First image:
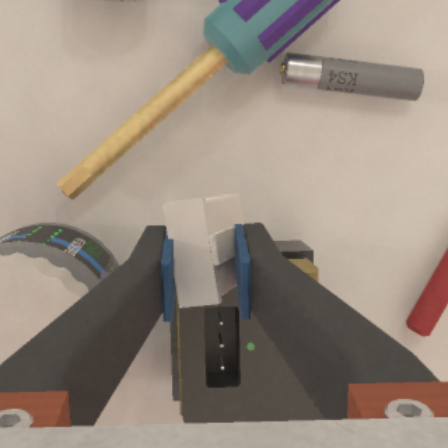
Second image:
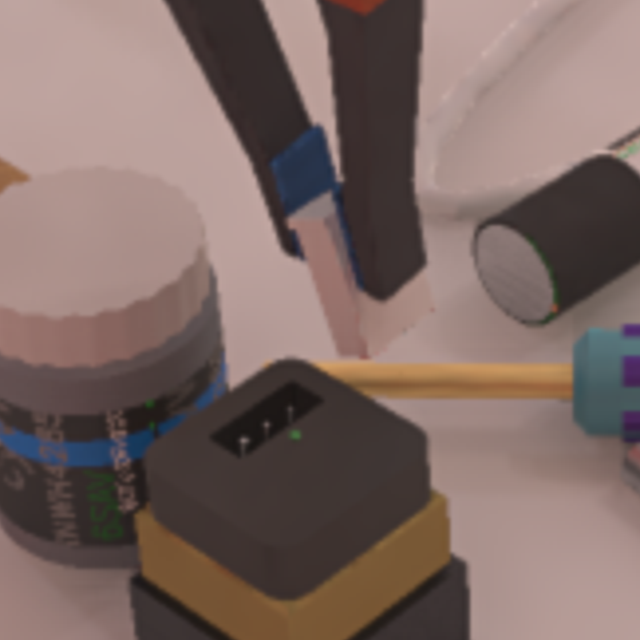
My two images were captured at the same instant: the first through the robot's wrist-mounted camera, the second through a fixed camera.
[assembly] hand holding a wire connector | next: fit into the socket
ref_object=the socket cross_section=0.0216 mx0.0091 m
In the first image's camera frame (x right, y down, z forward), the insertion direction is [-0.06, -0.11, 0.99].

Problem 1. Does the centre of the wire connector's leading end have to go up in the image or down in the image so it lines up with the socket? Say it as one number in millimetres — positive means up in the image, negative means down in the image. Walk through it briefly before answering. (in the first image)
Leading end at [229, 236], socket at [222, 347]
Gap along the axis ≈ 3.3 mm
Pushed straight in, it lands at [228, 234]
Its miss has a component of 112.7 px up in the image
Scale that way ≈ 3.81 px/mm
Offset = 112.7 / 3.81 = 29.6 mm
Final answer: -29.6

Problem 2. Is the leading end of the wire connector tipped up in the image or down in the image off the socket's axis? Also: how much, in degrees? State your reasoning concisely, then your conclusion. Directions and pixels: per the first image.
Leading end at [229, 236]
20 mm back along its center line: [204, 247]
If it were straight, that would be at [237, 249]
The difference has a component of 1.4 px up in the image
At about 4.46 px/mm, that's 1.4 / 4.46 = 0.3 mm
Its tail end leans asin(0.3 / 20) = 1° that way, so its leading end points down in the image
Final answer: 1 degree down

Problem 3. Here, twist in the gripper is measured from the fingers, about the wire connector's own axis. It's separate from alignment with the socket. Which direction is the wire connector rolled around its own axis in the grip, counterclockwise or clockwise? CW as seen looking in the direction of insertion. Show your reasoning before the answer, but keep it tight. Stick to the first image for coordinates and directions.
Across its leading end, its midline runs from [223, 195] to [236, 277]
Square in the fingers, that would run from [229, 194] to [230, 277]
So it's rolled about 8° counterclockwise
Final answer: Counterclockwise

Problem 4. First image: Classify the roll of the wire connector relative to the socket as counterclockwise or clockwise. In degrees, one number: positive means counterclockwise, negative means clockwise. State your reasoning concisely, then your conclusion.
Across its leading end, its midline runs from [223, 195] to [236, 277]
Matched to the socket, that would run from [229, 194] to [230, 277]
So it's rolled about 8° counterclockwise
Final answer: 8

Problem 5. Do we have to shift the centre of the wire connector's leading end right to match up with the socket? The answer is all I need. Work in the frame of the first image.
No

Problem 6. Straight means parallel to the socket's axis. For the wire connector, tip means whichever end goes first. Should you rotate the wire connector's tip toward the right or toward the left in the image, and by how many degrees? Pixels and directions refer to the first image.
Toward the left, 21°

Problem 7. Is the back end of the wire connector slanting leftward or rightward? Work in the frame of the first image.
It slants leftward.
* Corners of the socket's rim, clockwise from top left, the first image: [203, 307], [239, 306], [240, 386], [206, 388]
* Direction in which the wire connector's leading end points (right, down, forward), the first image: [0.31, -0.09, 0.95]
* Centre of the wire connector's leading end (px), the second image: [387, 332]
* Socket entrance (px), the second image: [266, 418]
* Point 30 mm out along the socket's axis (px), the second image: [254, 288]
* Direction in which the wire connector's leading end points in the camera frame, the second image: [0.31, 0.89, 0.34]
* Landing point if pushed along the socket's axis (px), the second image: [388, 346]

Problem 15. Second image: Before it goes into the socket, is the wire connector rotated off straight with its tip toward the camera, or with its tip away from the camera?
It's rotated with its tip toward the camera.

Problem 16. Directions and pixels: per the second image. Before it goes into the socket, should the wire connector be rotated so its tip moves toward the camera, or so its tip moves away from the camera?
It should be rotated so its tip moves away from the camera.
